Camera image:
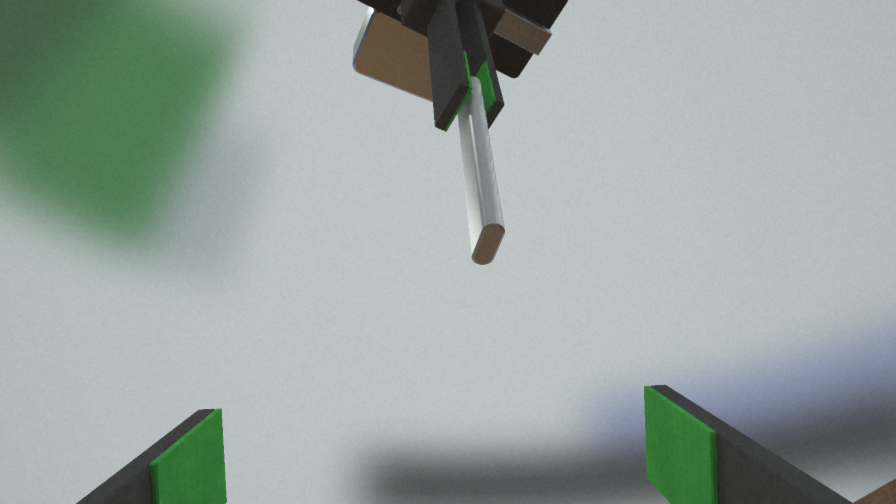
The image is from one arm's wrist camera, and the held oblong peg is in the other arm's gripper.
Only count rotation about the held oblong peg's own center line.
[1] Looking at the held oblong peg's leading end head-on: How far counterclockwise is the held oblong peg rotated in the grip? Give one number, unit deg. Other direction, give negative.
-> 13.6
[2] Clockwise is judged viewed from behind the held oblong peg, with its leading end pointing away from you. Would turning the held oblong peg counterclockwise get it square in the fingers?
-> Yes
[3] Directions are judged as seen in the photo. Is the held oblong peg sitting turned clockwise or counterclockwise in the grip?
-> Counterclockwise
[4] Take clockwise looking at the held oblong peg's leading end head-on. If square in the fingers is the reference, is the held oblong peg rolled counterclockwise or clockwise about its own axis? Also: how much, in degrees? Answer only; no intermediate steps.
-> Counterclockwise, 13.6°
